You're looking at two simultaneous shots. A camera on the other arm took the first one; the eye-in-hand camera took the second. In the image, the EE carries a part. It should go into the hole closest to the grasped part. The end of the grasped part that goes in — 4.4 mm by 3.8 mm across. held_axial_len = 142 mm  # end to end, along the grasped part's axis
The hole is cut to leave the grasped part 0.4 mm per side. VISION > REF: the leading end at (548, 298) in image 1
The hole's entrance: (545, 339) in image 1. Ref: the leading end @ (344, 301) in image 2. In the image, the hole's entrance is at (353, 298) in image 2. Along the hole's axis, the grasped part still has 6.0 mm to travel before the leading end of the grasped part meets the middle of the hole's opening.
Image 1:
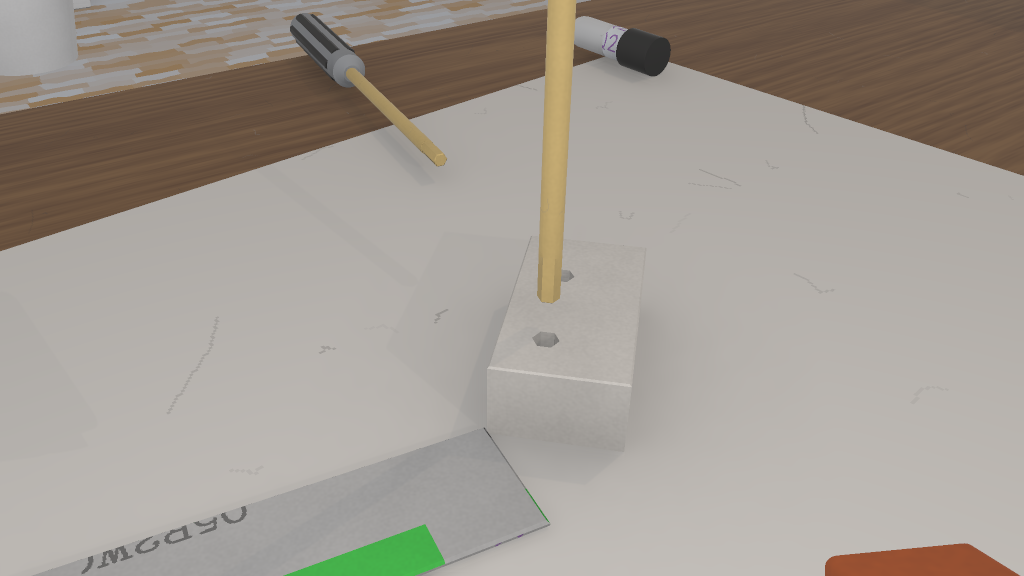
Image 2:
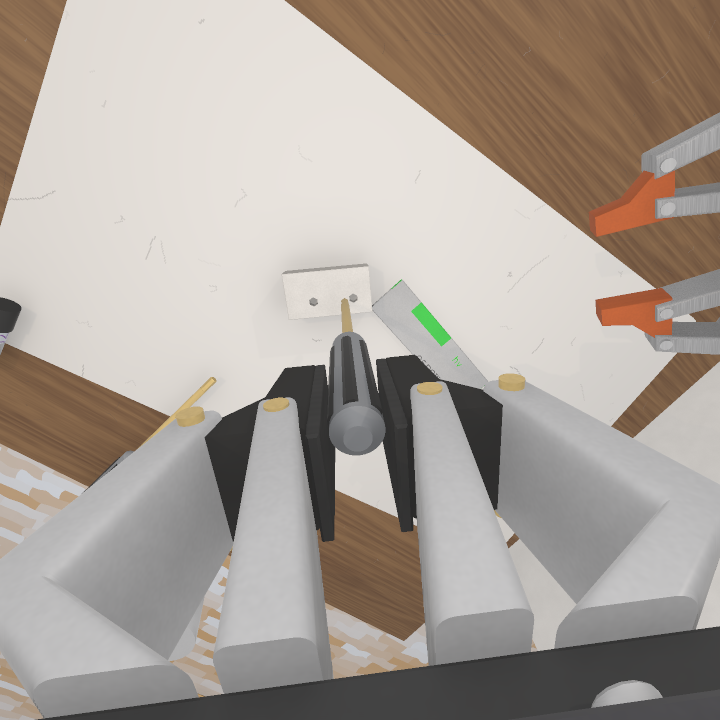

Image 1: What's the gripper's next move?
Move the part 5.1 mm closer to the camera. Then guide it straight in.
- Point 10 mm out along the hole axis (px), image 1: (547, 295)
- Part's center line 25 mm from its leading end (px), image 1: (553, 179)
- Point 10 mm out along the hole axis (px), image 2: (354, 301)
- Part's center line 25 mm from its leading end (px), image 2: (345, 311)
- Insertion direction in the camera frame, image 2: [-0.07, -0.35, 0.94]
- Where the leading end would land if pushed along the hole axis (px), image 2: (344, 299)
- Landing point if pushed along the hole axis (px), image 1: (547, 323)
